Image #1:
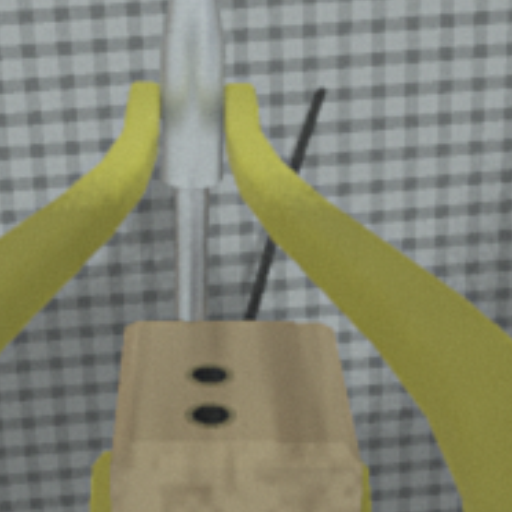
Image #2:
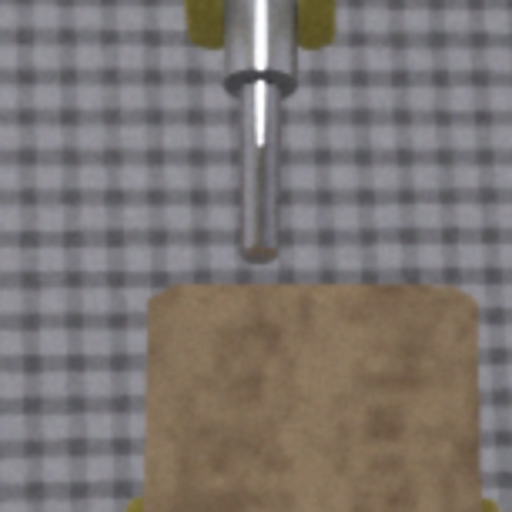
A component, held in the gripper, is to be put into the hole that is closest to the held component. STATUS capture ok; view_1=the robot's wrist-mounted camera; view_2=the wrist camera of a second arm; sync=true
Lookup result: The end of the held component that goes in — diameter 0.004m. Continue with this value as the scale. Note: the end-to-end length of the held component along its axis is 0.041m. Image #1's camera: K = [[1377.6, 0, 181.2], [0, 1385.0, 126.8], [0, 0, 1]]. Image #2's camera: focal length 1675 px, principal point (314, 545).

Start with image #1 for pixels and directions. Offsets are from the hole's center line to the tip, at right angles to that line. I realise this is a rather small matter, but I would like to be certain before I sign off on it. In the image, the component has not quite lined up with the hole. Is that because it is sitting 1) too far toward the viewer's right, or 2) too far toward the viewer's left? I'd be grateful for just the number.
2
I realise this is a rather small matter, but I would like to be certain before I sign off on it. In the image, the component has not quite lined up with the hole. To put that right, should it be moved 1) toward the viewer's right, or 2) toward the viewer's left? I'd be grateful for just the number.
1
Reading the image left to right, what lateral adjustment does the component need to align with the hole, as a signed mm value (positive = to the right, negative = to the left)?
+2 mm
